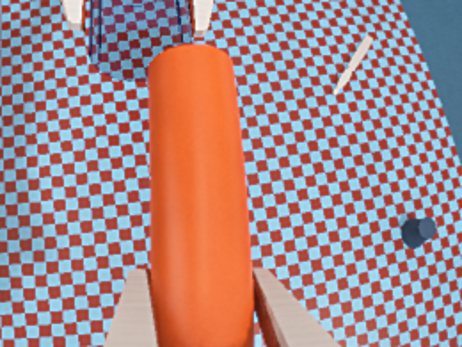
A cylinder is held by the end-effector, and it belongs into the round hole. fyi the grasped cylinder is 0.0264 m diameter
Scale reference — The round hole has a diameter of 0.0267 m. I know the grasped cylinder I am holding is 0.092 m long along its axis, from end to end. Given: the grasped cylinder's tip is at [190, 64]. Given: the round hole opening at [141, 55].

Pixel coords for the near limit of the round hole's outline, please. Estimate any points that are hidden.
[137, 30]
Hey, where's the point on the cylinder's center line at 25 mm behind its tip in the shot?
[195, 138]
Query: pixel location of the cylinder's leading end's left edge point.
[153, 66]
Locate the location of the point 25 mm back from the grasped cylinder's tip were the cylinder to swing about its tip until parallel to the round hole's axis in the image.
[196, 138]
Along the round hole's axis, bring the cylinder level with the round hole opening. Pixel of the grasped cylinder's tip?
[189, 55]
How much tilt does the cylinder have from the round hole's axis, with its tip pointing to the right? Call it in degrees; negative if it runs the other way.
1
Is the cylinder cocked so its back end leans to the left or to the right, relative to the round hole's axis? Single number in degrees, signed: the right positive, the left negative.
-1
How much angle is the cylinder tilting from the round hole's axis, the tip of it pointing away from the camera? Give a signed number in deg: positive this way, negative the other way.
-1
